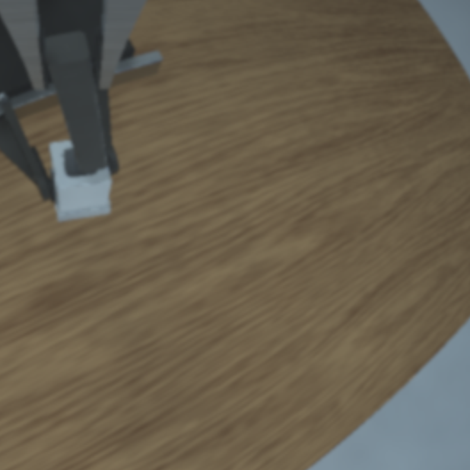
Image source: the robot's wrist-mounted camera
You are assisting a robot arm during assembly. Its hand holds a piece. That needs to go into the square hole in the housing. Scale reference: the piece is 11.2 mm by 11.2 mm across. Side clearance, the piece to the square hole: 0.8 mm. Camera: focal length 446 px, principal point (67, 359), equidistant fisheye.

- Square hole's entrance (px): (80, 161)
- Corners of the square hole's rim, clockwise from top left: (61, 149), (93, 145), (99, 173), (66, 178)
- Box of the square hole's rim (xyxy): [61, 145, 99, 178]
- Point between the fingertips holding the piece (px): (71, 83)
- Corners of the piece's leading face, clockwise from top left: (75, 149), (103, 144), (108, 168), (79, 173)
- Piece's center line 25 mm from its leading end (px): (84, 125)
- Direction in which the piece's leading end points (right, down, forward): [0.15, 0.05, 0.99]
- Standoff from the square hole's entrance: 1.1 mm
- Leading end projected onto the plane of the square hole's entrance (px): (91, 159)
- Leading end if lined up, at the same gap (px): (80, 160)
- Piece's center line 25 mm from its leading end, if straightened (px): (94, 127)
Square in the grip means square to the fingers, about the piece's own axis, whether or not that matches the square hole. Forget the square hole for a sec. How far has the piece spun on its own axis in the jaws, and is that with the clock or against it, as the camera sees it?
7 degrees against the clock
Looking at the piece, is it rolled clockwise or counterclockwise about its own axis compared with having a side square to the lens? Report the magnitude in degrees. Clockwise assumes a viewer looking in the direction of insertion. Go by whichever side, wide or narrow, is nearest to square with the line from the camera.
Clockwise, 1°
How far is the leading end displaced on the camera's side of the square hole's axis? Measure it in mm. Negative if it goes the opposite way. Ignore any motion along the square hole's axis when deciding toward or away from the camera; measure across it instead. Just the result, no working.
-1.0
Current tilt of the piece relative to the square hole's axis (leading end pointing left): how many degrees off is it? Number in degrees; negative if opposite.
-8
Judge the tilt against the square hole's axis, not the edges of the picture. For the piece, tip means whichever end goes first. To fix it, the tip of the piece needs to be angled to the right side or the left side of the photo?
It needs to be angled to the left side.
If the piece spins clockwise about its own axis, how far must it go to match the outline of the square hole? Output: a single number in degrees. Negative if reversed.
-2
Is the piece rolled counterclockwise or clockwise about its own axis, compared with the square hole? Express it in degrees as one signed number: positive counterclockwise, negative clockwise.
-2
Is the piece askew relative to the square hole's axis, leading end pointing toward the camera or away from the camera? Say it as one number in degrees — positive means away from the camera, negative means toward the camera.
-2
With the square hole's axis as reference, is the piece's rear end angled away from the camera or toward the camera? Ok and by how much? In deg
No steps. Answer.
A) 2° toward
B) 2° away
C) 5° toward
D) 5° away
B
